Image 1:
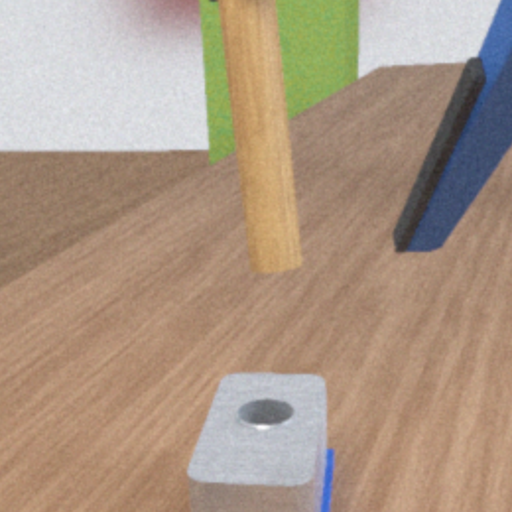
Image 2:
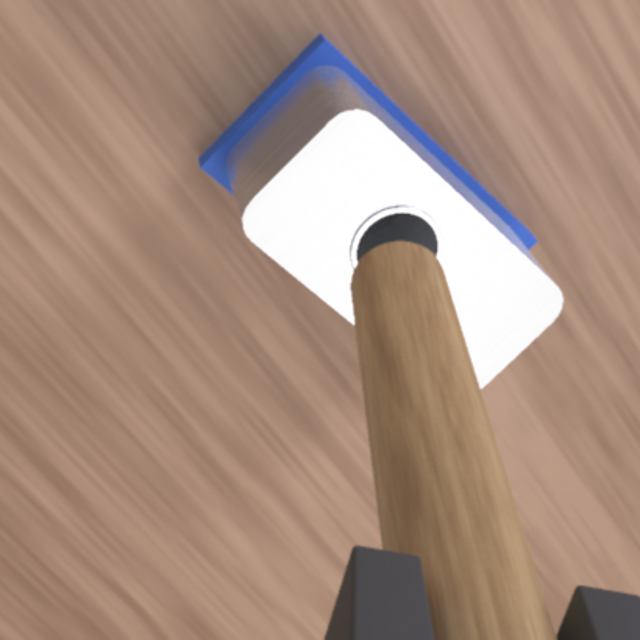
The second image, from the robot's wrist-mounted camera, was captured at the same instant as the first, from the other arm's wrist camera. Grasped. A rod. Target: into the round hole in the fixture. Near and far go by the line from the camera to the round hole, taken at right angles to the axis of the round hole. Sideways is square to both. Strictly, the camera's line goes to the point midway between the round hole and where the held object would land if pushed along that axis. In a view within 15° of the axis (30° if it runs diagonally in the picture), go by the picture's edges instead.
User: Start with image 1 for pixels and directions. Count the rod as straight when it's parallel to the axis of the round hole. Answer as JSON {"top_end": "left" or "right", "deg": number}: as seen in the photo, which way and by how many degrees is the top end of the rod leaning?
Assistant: {"top_end": "left", "deg": 4}

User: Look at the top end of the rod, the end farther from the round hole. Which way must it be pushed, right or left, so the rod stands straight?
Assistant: Right

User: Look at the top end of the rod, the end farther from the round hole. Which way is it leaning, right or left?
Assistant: Left

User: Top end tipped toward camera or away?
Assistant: away

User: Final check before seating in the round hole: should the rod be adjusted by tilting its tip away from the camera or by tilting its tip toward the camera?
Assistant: It should be adjusted by tilting its tip 8° away from the camera.

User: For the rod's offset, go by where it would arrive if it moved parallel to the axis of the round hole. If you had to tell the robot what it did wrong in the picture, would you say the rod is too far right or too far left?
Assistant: I'd say it's too far right.

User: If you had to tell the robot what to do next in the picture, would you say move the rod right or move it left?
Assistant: I'd say move it left.

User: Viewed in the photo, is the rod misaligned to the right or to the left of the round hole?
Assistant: Right

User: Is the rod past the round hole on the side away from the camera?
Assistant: Yes

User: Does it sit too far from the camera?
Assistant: Yes.

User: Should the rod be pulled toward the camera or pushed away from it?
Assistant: pulled
